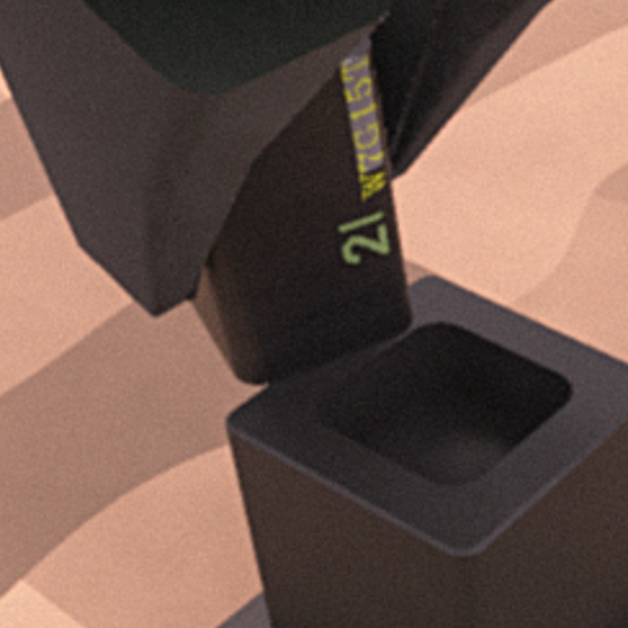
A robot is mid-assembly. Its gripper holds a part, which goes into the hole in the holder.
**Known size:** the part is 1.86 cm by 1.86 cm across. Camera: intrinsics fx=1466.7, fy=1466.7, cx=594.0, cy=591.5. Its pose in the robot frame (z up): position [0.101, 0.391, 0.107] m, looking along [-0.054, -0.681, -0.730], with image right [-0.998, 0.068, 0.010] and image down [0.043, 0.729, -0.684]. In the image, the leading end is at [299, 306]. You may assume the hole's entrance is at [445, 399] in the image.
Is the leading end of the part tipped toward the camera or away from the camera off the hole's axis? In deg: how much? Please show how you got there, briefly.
Leading end at [299, 306]
10 mm back along its center line: [280, 224]
If it were straight, that would be at [285, 220]
The difference has a component of 3.1 px toward the camera
At about 5.8 px/mm, that's 3.1 / 5.8 = 0.5 mm
Its tail end leans asin(0.5 / 10) = 3° that way, so its leading end points away from the camera
So: Away, 3°
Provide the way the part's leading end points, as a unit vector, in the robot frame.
[-0.04, -0.06, -1.00]
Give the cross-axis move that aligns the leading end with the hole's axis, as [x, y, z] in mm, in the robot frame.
[-14.3, 10.5, 0.0]
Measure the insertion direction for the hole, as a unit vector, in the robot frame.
[0.00, 0.00, -1.00]
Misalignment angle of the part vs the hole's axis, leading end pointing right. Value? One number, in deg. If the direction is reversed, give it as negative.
+3
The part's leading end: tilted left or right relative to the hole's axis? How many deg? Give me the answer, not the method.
Right, 3°
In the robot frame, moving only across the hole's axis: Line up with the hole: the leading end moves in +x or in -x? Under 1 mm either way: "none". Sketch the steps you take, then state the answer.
Move right ≈ 13.1 mm, along [-0.99, -0.11, 0.00]
Move away from the camera ≈ -12.0 mm, along [0.11, -0.99, 0.00]
x: 13.1 × -0.99 + -12.0 × 0.11 = -14.3 mm
So: -x
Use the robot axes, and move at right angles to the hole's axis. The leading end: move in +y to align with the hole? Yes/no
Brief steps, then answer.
Move right ≈ 13.1 mm, along [-0.99, -0.11, 0.00]
Move away from the camera ≈ -12.0 mm, along [0.11, -0.99, 0.00]
y: 13.1 × -0.11 + -12.0 × -0.99 = 10.4 mm
So: Yes
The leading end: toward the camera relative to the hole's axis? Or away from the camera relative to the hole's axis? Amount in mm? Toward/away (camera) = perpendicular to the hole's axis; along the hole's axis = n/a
Away, 12.0 mm
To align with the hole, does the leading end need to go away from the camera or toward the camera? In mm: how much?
Toward, 12.0 mm
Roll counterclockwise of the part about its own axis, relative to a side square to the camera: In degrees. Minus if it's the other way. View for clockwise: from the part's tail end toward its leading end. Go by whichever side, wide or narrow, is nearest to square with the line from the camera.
+14
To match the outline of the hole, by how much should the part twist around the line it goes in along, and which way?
Anticlockwise, 25°.
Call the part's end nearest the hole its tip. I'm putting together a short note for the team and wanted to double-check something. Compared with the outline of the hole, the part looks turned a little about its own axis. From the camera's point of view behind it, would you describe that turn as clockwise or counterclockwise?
Clockwise
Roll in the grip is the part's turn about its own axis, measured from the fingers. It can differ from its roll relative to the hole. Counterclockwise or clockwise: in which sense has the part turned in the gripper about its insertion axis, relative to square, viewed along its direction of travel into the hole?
Clockwise
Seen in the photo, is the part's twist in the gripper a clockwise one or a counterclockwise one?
It's a clockwise twist.
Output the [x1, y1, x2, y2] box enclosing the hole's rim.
[300, 313, 587, 496]
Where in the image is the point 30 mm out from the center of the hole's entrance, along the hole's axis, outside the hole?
[422, 116]
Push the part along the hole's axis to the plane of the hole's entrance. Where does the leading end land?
[304, 338]
